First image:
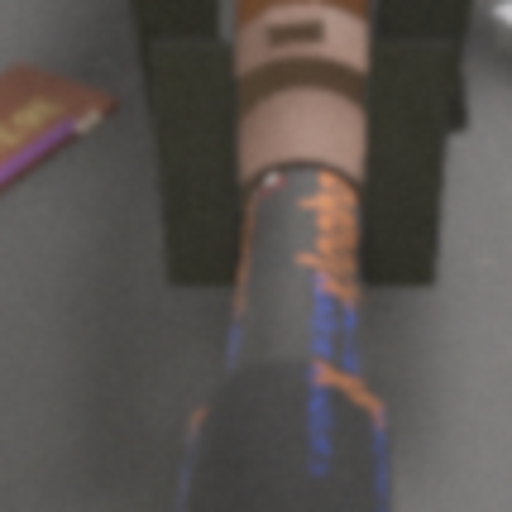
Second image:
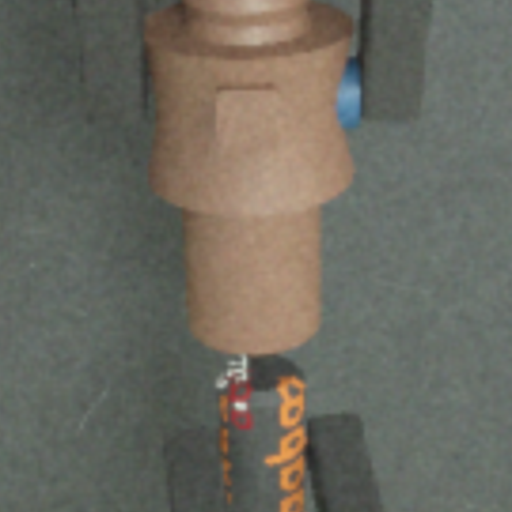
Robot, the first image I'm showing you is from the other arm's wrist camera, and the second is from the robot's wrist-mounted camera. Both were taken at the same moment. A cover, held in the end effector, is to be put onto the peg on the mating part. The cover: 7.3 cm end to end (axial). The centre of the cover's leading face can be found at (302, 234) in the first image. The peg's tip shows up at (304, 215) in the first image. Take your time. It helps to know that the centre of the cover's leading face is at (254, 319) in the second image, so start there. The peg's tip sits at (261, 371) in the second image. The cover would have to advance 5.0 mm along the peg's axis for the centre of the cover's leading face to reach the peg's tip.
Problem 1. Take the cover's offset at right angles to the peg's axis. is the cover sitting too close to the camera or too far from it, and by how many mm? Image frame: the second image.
too far from the camera, 4 mm
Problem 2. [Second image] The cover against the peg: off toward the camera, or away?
away
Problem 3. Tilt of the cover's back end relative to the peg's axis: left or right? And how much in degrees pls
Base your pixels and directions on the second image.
Left, 0.5 degrees
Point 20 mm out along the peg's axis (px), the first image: (308, 143)
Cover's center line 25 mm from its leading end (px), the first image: (305, 146)
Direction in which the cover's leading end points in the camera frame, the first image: [-0.02, 0.44, -0.90]
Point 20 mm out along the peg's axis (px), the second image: (259, 233)
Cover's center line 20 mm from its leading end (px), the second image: (250, 182)
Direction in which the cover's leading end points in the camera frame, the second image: [0.02, 0.94, 0.34]
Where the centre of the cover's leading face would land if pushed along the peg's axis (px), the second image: (254, 352)
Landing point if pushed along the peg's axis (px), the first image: (301, 254)
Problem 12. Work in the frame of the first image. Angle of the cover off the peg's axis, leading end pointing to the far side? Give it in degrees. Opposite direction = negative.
0.1
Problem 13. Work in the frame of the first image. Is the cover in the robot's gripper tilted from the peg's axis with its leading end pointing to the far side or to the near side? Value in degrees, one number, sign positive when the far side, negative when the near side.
0.1
